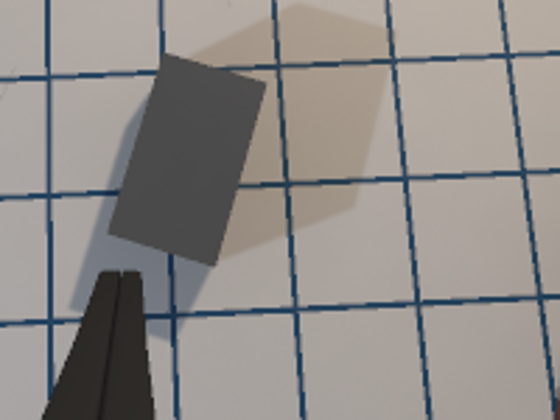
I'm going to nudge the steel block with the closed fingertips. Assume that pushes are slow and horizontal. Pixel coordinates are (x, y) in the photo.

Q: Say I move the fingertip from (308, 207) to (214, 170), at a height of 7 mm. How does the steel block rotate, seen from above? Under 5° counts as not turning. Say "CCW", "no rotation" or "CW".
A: no rotation

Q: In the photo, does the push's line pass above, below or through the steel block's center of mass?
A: Through it

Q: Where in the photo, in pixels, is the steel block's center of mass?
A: (189, 159)
